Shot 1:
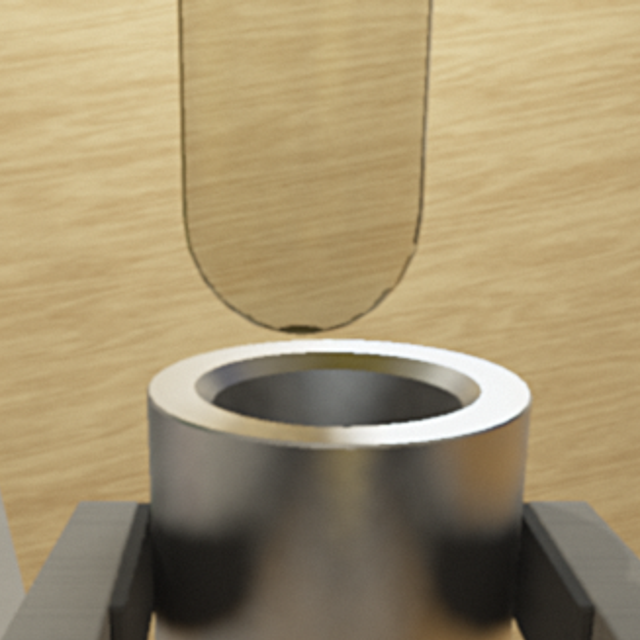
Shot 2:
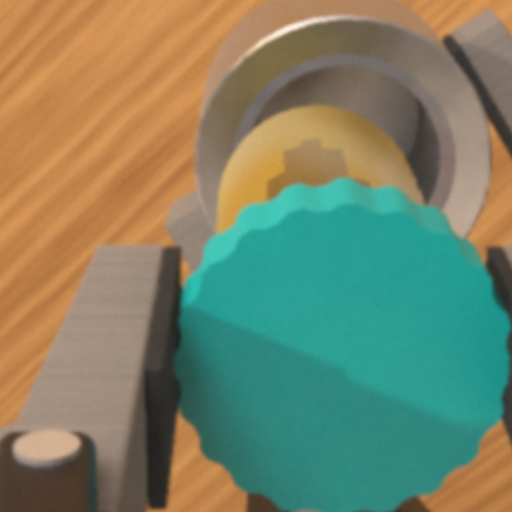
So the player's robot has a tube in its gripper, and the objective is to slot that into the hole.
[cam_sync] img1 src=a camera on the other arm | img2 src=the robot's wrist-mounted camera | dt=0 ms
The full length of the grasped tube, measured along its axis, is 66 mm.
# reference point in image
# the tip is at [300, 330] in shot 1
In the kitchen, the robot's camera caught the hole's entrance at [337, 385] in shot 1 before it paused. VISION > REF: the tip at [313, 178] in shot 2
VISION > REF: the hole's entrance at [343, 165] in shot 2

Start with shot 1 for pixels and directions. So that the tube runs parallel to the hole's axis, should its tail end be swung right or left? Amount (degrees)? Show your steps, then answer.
Tip at [300, 330]
30 mm back along its center line: [304, 45]
If it were straight, that would be at [304, 45]
The difference has a component of 0.0 px left
At about 9.62 px/mm, that's 0.0 / 9.62 = 0.0 mm
Its tail end leans asin(0.0 / 30) = 0° that way
Final answer: 0°
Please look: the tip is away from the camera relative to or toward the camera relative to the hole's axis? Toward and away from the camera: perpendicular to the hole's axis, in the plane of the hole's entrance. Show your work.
Shot 1: tip at [300, 330], hole at [337, 385]
Shot 2: tip at [313, 178], hole at [343, 165]
Let g be the gap along the axis, d the offset away from shot 1's camera, and s the offset to the right in shot 1
s ≈ -4.3 mm
In shot 1 it looks 6.1 mm out along the axis: 0.96 g + 0.27 d = 6.1
In shot 2 it looks 0.8 mm out along the axis: 0.27 g - 0.93 d - 0.25 s = 0.8
Solving: g = 5.8 mm, d = 2.0 mm
Final answer: Away
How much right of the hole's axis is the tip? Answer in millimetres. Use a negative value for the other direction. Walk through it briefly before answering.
Tip at [300, 330], hole at [337, 385]
Gap along the axis ≈ 5.8 mm
Pushed straight in, it lands at [300, 379]
Its miss has a component of 37.3 px left
Scale that way ≈ 8.77 px/mm
Offset = 37.3 / 8.77 = 4.3 mm
Final answer: -4.3
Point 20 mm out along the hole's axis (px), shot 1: [341, 203]
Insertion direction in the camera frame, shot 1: [0.00, 0.93, 0.38]
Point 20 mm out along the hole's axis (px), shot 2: [353, 205]
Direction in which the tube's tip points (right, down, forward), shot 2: [-0.01, -0.32, 0.95]
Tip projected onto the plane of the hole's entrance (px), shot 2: [311, 167]
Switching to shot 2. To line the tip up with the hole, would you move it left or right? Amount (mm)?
4.7 mm right
